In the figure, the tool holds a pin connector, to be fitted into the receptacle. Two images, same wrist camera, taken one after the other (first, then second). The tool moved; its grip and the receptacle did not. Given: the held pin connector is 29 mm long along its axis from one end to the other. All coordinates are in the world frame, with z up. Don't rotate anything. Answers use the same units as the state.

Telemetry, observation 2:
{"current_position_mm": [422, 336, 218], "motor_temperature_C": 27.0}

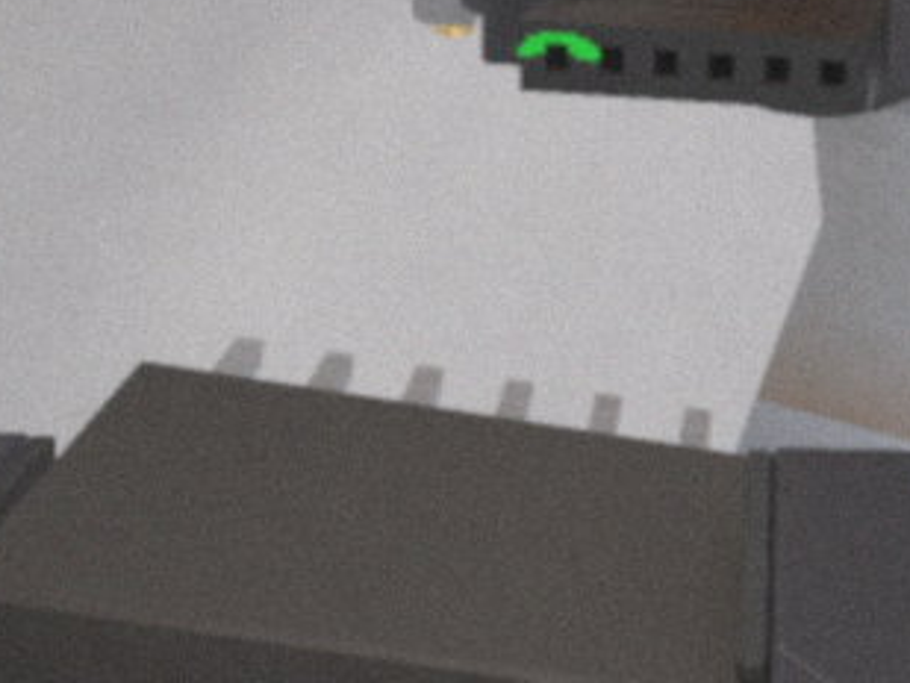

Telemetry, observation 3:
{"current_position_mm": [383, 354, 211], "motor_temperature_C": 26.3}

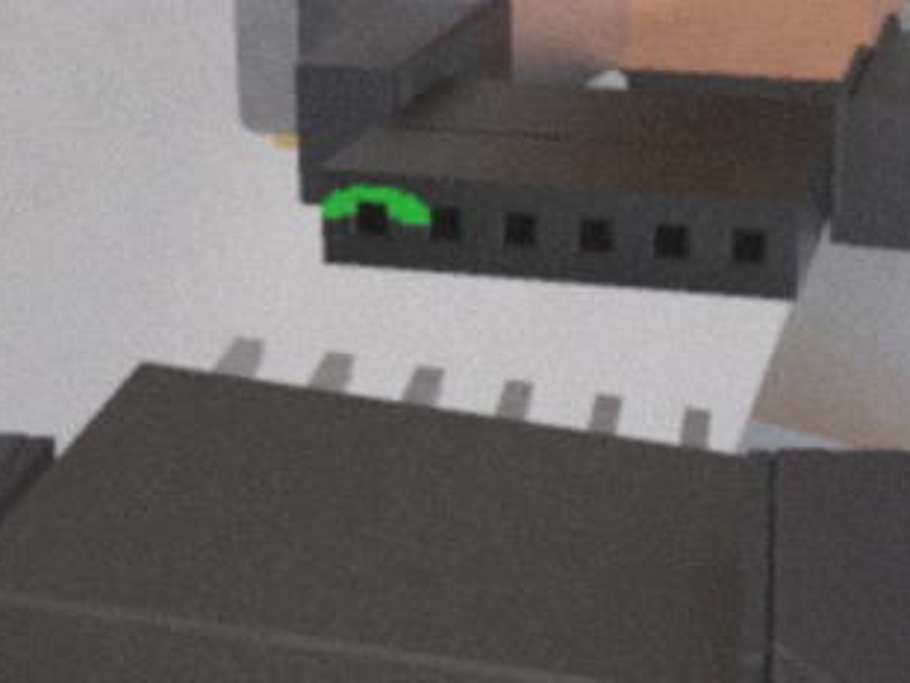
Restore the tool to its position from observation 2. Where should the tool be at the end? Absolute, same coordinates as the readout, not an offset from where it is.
[422, 336, 218]
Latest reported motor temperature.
26.3 C
